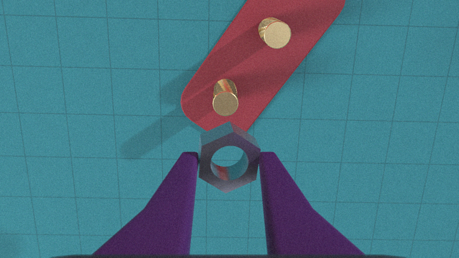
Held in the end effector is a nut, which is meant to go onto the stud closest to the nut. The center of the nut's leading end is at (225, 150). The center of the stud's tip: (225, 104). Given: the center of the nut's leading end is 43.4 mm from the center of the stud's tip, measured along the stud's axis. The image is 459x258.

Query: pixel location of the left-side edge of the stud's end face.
(212, 104)
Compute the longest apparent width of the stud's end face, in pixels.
26 px
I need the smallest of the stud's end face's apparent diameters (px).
24 px
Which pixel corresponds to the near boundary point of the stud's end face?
(225, 91)
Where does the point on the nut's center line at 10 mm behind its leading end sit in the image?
(229, 163)
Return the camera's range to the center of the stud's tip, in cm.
17.6 cm
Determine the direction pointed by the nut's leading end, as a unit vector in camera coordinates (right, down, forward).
[-0.12, -0.35, 0.93]
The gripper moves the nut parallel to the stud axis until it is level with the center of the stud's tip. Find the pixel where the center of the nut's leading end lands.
(225, 114)
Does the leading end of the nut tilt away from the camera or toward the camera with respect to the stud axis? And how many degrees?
toward, 2°
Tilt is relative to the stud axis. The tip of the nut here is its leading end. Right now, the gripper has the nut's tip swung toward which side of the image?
Left
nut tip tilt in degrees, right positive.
-6
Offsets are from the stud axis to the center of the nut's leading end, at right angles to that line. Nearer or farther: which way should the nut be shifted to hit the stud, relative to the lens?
Nearer
